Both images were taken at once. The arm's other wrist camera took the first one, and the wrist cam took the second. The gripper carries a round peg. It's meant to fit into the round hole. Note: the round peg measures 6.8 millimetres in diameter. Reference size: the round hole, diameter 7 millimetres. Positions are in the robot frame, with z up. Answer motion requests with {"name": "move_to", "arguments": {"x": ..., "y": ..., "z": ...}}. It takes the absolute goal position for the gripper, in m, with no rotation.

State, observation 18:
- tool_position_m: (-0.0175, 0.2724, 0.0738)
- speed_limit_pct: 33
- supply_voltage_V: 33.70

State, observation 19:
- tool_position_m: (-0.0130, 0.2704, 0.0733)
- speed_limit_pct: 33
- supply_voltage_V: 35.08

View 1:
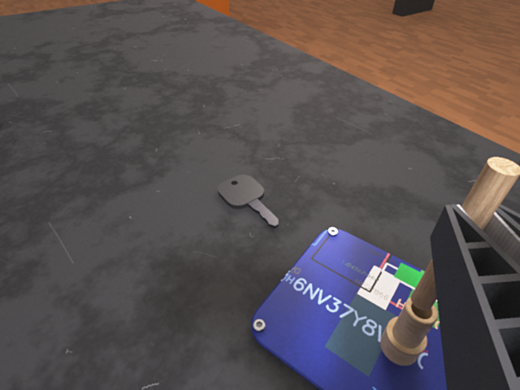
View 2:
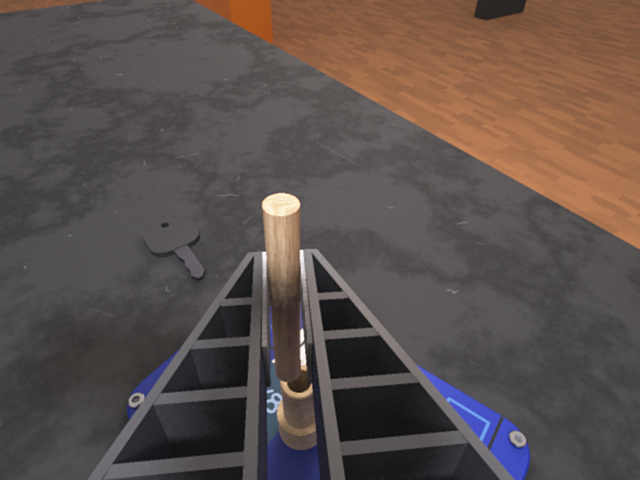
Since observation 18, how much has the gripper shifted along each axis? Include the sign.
(0.0045, -0.0020, -0.0005)
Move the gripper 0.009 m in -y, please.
{"name": "move_to", "arguments": {"x": -0.0130, "y": 0.2614, "z": 0.0733}}
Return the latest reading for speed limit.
33%
